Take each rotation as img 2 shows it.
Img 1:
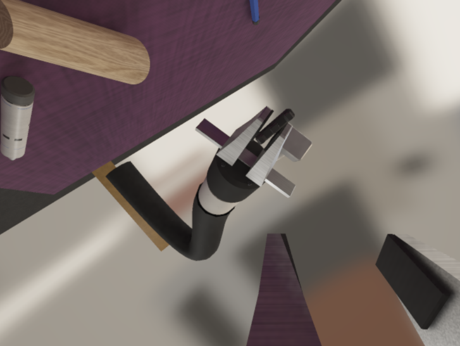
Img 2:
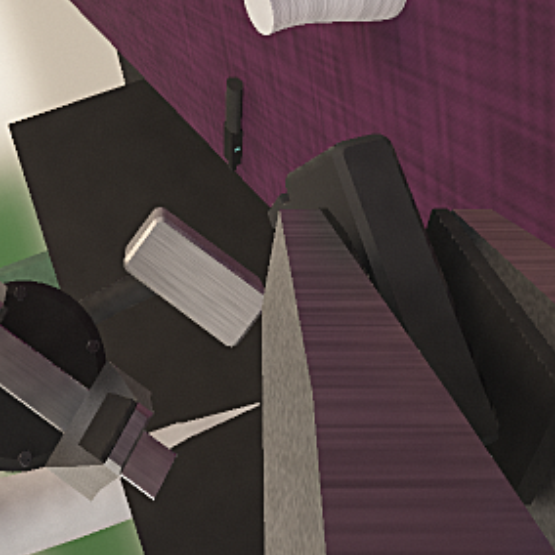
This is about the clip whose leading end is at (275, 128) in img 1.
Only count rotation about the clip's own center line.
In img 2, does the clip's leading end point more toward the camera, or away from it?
away

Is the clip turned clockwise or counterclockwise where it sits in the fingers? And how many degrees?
13.7° counterclockwise

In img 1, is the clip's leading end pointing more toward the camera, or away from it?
toward
